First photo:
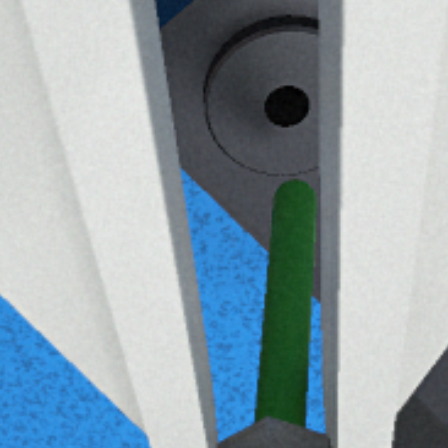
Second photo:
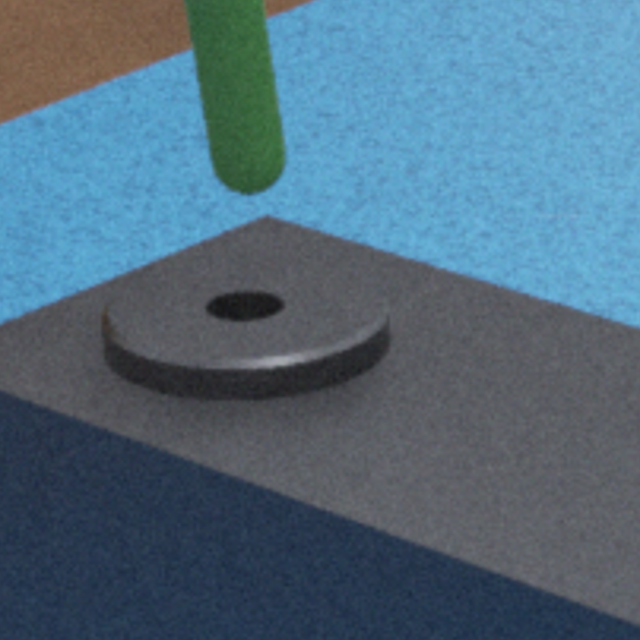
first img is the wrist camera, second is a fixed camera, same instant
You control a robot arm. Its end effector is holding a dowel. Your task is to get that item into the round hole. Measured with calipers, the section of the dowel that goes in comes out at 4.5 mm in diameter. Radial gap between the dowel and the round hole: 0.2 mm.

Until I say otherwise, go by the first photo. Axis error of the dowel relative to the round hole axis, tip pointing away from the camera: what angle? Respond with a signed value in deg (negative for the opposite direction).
0
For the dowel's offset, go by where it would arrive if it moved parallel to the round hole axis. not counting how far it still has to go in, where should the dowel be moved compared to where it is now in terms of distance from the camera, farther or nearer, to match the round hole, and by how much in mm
nearer, 4.1 mm
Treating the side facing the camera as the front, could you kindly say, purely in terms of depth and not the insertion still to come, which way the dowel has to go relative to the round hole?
Toward the front
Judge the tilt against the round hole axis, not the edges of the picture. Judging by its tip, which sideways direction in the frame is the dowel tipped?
Right
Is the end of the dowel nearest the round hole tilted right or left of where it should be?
right
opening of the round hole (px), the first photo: (287, 106)
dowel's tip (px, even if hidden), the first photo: (295, 188)
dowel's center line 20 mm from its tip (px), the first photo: (287, 320)
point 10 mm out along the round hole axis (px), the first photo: (293, 161)
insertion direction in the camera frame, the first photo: [-0.03, -0.76, 0.65]
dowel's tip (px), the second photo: (254, 191)
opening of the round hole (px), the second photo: (244, 306)
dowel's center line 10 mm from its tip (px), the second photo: (228, 29)
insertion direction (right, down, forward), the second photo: [0.05, 0.88, 0.47]
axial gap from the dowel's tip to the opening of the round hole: 8.8 mm
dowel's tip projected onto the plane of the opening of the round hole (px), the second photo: (259, 331)
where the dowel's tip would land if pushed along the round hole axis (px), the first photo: (290, 140)
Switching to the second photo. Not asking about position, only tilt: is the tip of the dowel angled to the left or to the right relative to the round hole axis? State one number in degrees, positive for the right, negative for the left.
6
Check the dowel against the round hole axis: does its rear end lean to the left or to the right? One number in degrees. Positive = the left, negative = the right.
6
